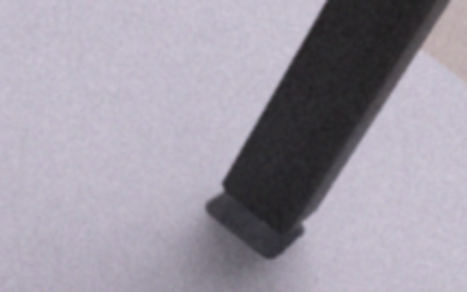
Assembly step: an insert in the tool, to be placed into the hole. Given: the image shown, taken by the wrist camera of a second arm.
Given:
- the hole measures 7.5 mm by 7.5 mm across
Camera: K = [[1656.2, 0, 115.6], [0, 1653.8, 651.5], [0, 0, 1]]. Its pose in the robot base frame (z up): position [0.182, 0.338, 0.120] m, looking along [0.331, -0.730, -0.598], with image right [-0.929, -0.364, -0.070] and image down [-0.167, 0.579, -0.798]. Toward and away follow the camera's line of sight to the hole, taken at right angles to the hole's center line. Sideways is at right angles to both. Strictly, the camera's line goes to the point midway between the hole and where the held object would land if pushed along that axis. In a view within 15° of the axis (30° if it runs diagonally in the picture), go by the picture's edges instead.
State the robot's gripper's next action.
It's lined up and straight, so guide it straight in.
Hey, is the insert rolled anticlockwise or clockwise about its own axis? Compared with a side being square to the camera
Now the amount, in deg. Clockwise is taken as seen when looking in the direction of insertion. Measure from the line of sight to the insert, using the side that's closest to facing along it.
Clockwise, 10.7°
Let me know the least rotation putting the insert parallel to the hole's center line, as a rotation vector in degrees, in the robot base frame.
[0, 0, 0]
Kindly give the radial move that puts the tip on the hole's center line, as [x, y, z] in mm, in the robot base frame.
[0.0, 0.1, 0.0]
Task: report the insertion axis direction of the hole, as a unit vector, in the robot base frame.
[0.52, -0.08, -0.85]
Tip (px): [269, 198]
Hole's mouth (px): [255, 218]
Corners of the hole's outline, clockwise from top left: [201, 207], [241, 176], [308, 228], [270, 262]
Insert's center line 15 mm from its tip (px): [356, 54]
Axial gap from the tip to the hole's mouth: 2.3 mm
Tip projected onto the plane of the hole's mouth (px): [256, 218]
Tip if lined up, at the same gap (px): [268, 198]
